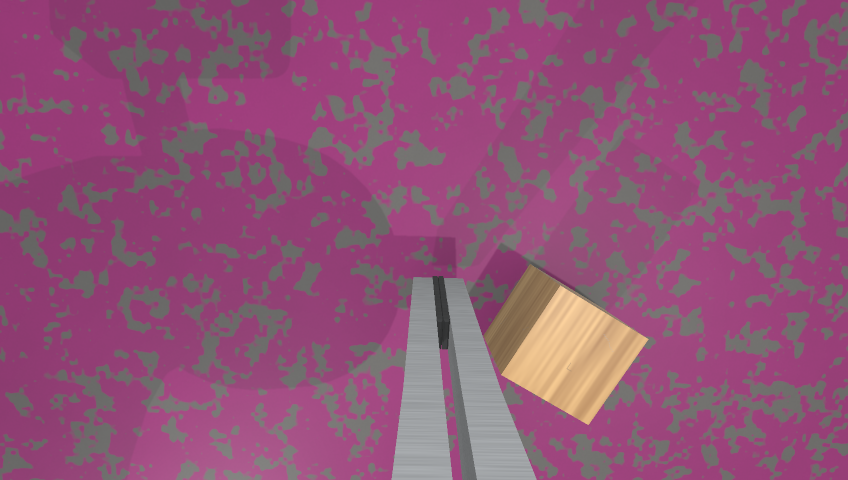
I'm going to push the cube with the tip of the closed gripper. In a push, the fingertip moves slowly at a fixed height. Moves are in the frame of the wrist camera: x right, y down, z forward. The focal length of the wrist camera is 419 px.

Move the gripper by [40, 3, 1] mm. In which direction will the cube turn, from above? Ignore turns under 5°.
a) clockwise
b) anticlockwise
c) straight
a

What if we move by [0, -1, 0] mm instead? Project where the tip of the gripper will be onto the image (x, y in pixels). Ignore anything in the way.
[437, 284]
